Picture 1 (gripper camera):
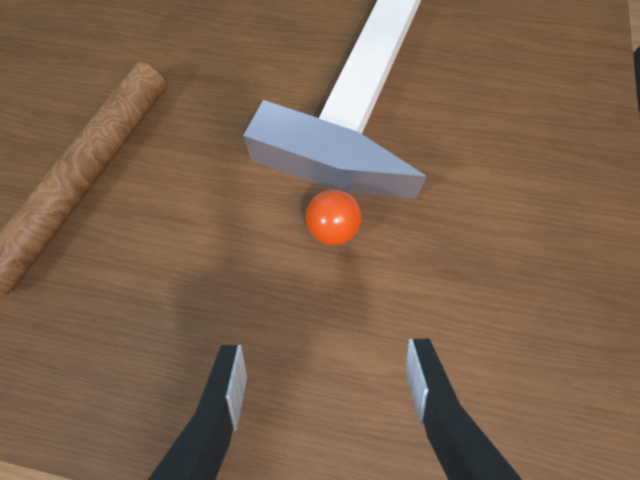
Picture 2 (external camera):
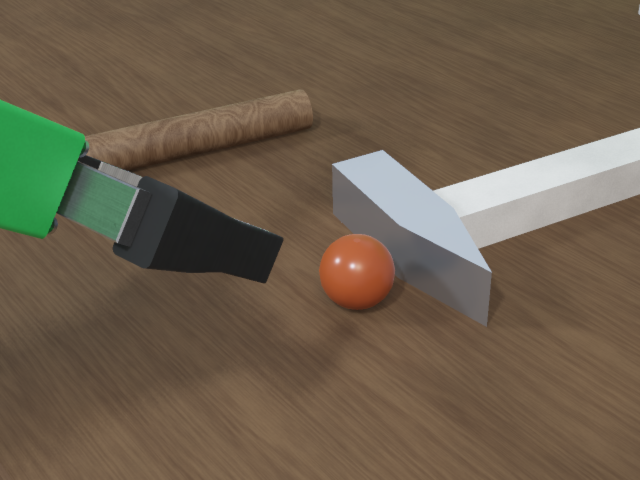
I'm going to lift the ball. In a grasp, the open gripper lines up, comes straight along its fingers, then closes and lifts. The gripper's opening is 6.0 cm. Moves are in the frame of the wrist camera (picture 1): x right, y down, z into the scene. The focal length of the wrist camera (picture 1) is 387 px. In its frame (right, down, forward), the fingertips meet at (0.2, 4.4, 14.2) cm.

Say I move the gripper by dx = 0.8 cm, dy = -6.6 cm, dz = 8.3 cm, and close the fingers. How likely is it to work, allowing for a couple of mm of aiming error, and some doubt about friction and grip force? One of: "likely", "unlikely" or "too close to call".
too close to call
